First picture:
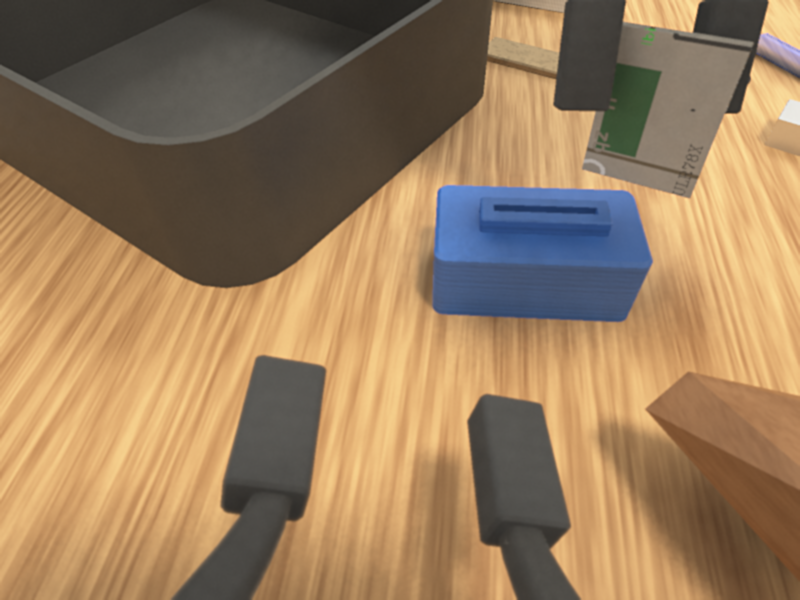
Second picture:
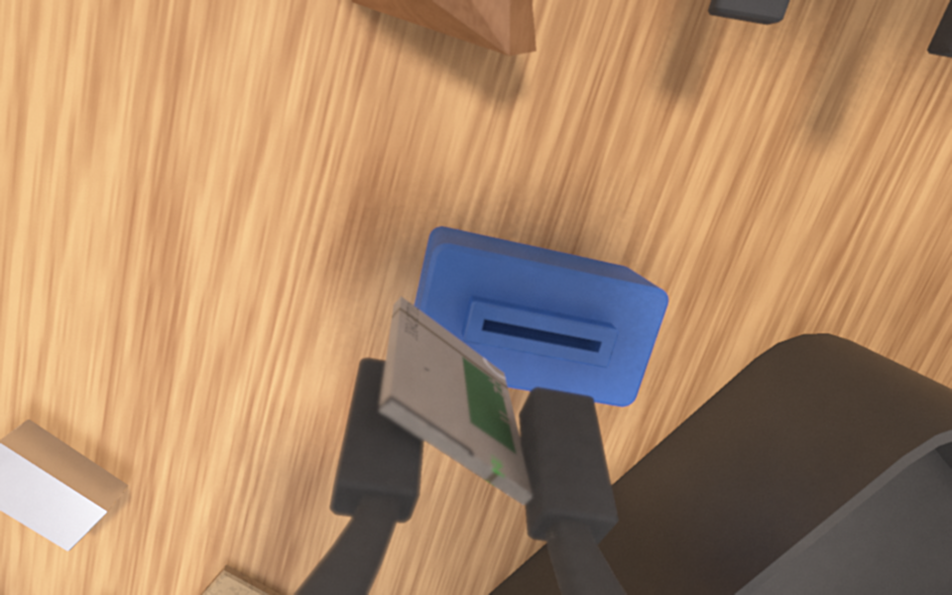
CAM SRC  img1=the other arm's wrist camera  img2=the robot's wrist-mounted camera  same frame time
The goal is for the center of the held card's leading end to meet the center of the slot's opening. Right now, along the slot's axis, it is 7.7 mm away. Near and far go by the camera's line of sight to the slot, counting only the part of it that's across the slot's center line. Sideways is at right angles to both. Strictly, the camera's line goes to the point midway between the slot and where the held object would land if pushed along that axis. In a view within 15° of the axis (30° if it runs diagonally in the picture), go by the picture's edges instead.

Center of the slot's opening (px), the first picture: (545, 209)
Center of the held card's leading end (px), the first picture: (634, 181)
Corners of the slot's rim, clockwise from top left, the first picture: (493, 204), (597, 207), (598, 214), (493, 211)
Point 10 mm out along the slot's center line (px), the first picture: (553, 175)
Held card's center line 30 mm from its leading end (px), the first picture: (678, 43)
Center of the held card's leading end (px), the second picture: (450, 339)
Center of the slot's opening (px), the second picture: (542, 336)
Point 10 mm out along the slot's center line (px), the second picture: (554, 355)
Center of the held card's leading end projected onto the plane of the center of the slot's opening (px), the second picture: (448, 325)
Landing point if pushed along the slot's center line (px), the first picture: (625, 207)

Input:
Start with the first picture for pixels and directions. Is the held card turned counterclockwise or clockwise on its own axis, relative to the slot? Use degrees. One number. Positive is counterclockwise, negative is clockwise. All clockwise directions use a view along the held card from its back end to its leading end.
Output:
-28

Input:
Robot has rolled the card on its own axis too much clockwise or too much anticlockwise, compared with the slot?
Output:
clockwise

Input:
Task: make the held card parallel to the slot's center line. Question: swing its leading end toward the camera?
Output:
No

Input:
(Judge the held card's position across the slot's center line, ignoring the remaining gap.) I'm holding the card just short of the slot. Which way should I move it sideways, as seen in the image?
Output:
Left.

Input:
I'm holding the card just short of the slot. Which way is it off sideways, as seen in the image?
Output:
Right.

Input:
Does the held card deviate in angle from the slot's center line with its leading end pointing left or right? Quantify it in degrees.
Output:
Right, 2°

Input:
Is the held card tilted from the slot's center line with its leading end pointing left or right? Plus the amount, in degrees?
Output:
Right, 2°

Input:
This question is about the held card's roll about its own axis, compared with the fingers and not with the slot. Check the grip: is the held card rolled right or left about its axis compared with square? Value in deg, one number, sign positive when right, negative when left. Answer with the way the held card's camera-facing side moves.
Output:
-28

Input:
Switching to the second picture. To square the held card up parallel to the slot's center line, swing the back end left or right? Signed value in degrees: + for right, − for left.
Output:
+4
